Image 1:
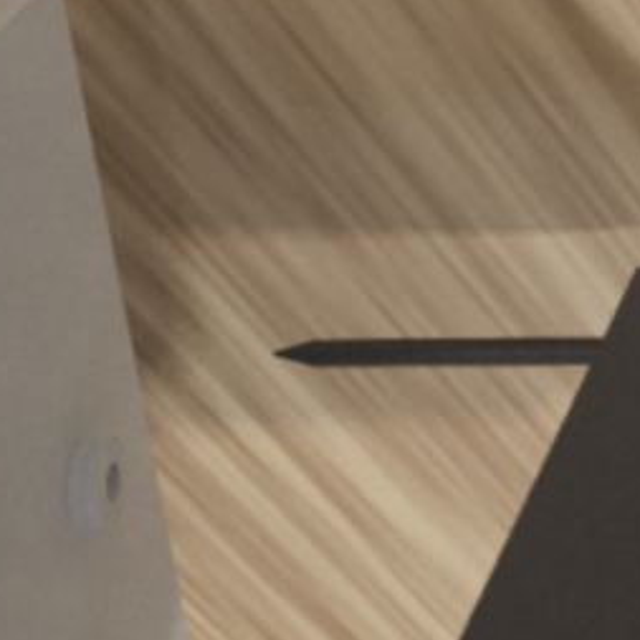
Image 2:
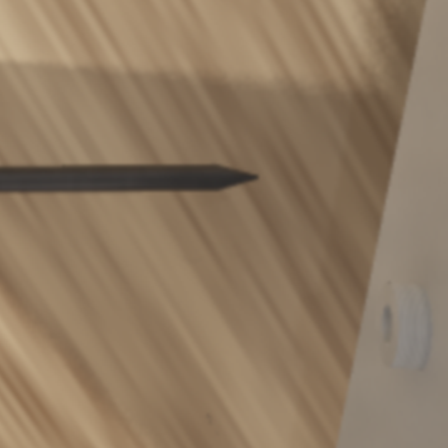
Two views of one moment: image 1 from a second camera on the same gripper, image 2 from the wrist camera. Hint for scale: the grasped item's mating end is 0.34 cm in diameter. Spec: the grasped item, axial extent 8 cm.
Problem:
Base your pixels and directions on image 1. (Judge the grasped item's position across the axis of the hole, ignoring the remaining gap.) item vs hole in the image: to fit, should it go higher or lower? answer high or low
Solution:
low
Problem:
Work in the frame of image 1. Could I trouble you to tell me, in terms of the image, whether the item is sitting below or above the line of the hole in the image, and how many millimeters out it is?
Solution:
Above, 13.0 mm
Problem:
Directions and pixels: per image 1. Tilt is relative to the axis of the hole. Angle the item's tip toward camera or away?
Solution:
toward
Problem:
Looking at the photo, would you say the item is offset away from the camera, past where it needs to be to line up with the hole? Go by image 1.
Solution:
Yes
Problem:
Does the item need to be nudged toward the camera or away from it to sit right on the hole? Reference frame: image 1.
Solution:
Toward it
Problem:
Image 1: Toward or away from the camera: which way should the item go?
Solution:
Toward the camera
